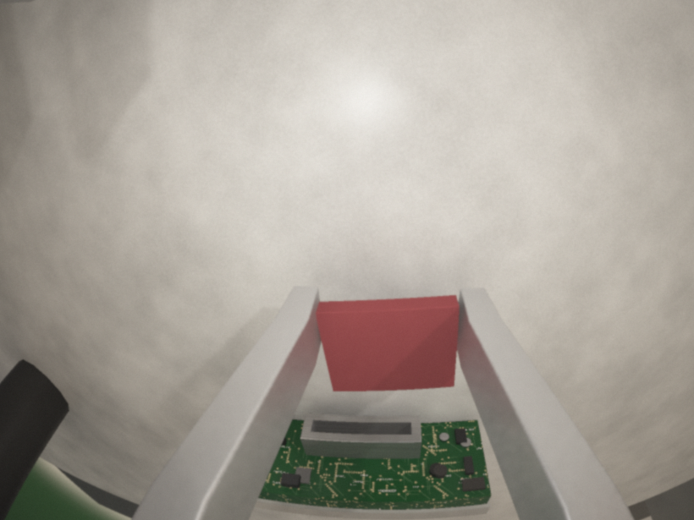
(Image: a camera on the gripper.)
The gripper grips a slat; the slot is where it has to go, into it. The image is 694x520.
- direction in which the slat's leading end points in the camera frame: [0.08, 0.92, 0.38]
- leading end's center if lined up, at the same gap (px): [355, 378]
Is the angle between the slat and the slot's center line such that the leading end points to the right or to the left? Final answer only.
right
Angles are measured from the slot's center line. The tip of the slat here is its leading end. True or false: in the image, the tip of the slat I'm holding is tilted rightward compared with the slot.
True
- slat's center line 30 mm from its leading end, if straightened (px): [392, 328]
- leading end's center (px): [393, 384]
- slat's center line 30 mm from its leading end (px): [388, 326]
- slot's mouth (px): [361, 428]
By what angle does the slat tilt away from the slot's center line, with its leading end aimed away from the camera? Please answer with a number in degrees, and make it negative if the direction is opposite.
-2
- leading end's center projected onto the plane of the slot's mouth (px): [393, 434]
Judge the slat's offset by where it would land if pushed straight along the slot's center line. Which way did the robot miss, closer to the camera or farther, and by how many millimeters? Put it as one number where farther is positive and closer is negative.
-4.6 mm
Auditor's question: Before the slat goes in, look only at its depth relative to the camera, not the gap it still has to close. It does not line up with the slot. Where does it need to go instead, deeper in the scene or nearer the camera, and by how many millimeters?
Deeper in the scene, 4.6 mm
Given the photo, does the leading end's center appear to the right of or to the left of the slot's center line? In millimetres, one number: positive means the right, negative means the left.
15.0
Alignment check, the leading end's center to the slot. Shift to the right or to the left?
left
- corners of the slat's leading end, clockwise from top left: [335, 379], [452, 374], [454, 387], [333, 391]
